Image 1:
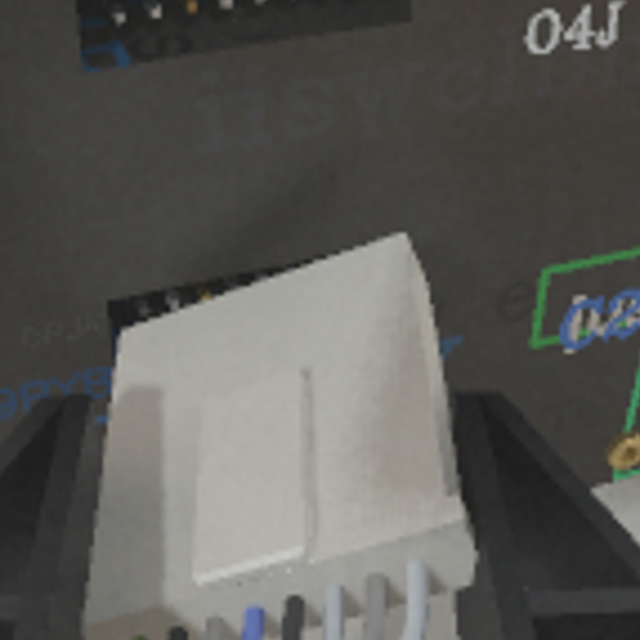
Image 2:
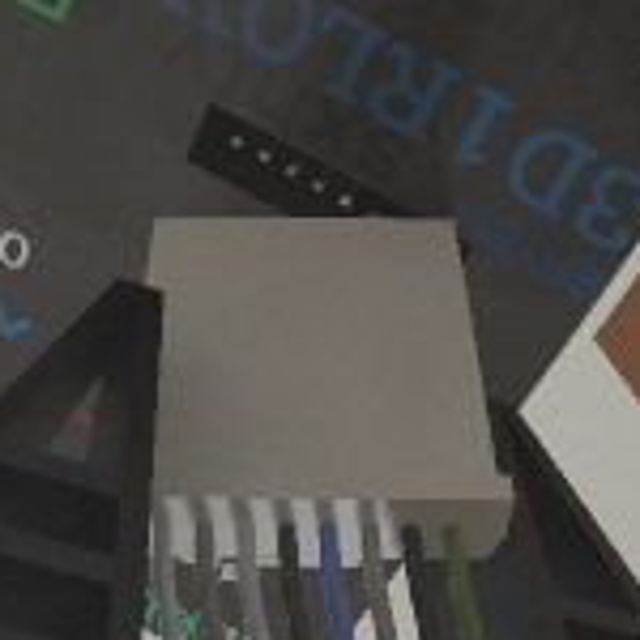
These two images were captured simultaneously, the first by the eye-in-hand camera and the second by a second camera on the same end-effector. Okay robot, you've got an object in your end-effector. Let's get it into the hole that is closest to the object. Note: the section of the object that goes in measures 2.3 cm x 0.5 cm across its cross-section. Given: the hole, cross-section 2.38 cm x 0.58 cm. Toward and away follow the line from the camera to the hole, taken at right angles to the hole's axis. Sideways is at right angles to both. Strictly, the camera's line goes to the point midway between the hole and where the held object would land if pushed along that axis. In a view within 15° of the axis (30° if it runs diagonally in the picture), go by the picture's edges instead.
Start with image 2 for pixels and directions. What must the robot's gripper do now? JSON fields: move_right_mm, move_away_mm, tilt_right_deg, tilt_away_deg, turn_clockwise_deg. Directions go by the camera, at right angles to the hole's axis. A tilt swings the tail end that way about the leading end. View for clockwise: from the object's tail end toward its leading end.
{"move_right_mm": -0.1, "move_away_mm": -2.1, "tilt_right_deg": -18, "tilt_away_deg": 0, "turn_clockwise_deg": 22}
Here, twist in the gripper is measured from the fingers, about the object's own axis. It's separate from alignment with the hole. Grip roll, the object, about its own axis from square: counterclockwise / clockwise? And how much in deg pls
counterclockwise, 22°
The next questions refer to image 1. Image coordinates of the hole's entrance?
(257,299)
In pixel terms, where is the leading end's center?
(271,304)
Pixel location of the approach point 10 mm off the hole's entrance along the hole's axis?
(299,379)
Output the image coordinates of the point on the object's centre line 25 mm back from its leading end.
(274,551)
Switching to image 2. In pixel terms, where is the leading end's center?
(303,241)
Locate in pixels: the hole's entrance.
(326,201)
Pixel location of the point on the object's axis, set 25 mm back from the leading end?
(307,475)
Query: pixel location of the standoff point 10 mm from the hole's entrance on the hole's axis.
(292,258)
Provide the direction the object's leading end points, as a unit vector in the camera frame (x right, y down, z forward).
[0.03, -0.64, 0.77]
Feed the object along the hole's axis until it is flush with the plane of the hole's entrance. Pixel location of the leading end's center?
(315,221)
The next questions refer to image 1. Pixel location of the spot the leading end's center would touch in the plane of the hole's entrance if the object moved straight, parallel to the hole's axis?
(257,277)
